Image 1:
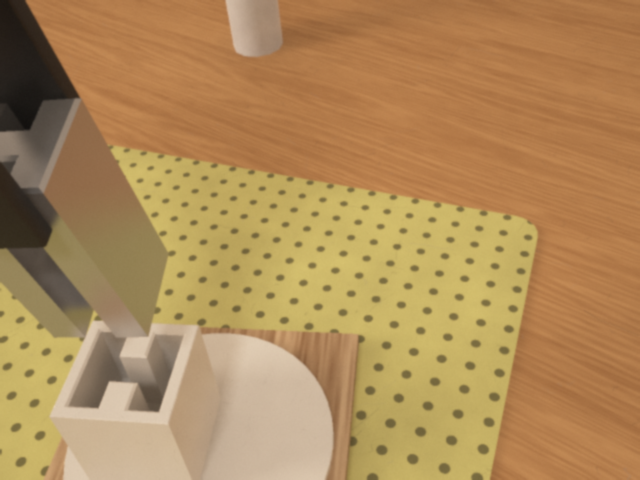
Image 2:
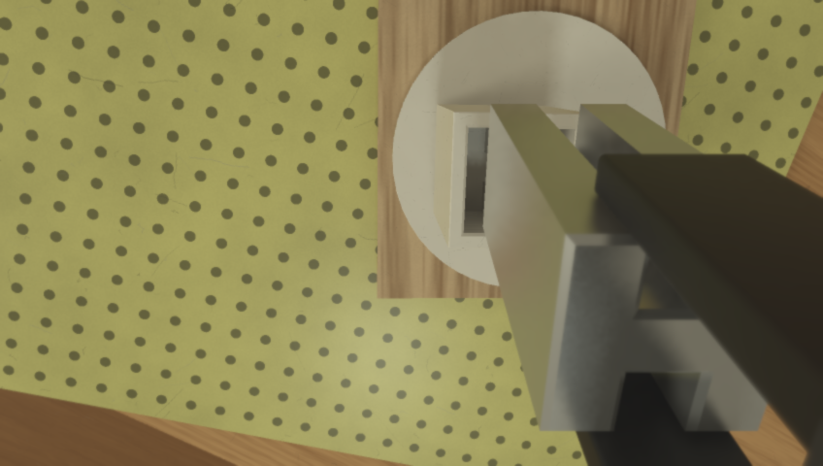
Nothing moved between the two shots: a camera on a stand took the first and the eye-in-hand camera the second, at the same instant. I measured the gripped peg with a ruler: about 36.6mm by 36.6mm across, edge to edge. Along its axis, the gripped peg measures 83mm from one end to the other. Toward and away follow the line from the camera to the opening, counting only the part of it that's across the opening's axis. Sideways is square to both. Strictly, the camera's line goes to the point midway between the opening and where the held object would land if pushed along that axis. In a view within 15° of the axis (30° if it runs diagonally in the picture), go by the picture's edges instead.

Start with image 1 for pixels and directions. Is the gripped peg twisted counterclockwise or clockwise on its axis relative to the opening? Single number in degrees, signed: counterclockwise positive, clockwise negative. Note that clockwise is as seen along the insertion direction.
+1
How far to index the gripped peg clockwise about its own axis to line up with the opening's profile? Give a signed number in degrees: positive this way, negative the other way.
+1
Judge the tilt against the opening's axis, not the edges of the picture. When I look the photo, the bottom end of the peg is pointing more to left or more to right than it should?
right
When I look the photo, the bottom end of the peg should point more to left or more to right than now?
left
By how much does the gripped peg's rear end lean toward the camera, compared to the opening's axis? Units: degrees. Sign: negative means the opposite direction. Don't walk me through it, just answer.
+7
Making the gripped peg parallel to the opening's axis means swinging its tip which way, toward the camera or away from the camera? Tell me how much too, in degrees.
Toward, 7°
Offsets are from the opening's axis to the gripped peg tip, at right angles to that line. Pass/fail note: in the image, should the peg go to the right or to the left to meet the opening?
To the left
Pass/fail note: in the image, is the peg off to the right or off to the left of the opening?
Off to the right
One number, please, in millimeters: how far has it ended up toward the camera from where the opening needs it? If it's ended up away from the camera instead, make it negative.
-8.2 mm
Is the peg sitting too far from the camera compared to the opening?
Yes
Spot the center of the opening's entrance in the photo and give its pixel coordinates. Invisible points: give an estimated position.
(127, 368)
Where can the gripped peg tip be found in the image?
(114, 296)
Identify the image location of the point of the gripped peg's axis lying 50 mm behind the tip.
(54, 215)
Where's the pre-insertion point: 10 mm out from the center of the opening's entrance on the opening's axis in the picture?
(120, 353)
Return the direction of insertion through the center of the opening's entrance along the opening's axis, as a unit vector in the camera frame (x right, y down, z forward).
[0.07, 0.72, 0.69]
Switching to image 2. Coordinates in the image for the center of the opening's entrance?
(519, 182)
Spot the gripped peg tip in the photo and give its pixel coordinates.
(550, 167)
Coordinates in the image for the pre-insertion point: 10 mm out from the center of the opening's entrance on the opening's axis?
(526, 188)
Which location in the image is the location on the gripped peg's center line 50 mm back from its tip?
(605, 247)
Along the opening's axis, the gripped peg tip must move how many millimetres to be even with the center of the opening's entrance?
32.0 mm
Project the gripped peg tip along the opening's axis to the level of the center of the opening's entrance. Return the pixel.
(521, 152)
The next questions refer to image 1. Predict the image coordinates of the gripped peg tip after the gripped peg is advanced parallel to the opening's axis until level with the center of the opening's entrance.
(136, 347)
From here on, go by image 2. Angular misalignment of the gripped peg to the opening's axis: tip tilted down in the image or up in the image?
Up
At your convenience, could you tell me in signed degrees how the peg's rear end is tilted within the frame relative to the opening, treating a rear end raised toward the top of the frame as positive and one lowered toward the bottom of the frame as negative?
-10°
